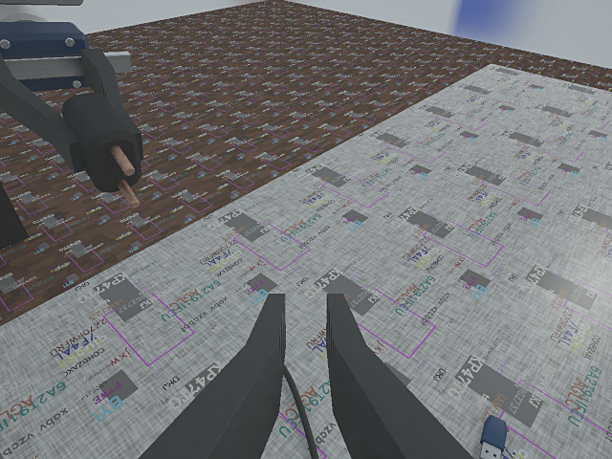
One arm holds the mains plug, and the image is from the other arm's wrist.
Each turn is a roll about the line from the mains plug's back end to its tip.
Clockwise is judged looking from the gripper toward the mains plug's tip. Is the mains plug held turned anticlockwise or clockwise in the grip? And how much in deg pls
Clockwise, 4 deg
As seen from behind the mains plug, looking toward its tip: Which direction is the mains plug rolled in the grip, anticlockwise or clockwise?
Clockwise
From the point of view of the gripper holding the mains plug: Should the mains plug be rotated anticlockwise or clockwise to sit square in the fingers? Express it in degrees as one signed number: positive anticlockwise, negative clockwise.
4
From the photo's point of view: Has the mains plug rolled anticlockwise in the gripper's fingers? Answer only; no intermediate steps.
Yes
